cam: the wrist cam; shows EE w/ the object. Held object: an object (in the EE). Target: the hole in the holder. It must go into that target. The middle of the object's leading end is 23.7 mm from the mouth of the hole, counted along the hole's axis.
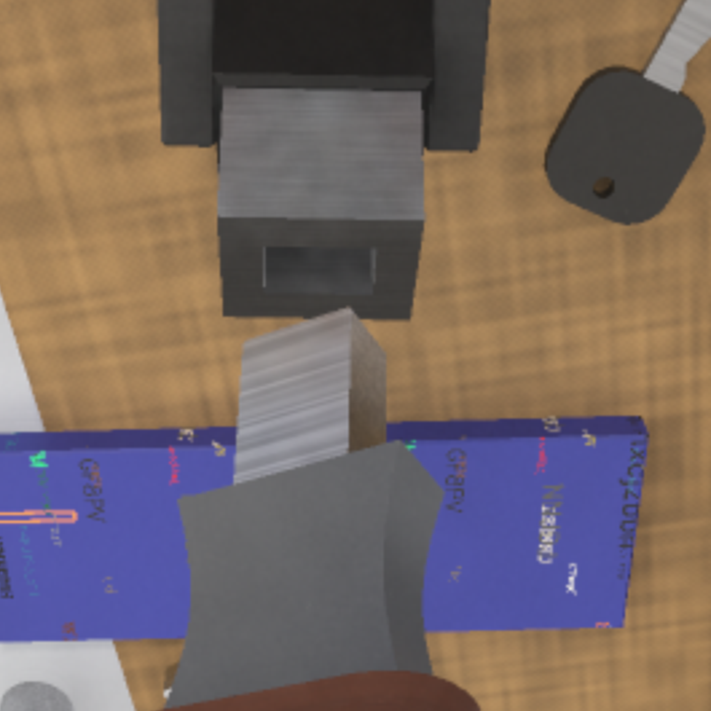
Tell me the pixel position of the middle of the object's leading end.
(315, 344)
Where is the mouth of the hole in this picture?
(318, 271)
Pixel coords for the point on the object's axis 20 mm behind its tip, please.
(309, 491)
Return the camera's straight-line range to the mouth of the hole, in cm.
19.2 cm
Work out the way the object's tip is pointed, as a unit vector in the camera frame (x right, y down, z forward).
[0.04, -0.89, 0.46]
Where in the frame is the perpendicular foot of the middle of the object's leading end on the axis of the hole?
(316, 422)
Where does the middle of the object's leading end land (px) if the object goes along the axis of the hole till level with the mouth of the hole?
(317, 183)
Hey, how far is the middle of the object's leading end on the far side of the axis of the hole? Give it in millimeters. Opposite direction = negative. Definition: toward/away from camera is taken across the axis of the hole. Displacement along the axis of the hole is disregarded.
-17.3
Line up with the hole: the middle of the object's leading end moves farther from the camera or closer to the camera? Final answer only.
farther
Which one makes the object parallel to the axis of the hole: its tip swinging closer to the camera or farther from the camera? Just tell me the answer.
closer
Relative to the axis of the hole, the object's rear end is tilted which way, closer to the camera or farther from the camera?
closer
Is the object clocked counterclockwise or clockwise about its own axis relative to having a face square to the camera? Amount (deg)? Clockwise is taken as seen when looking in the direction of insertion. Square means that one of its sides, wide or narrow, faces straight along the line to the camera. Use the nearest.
30 degrees counterclockwise
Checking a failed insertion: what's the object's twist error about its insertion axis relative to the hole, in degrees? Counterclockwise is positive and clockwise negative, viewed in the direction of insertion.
30°
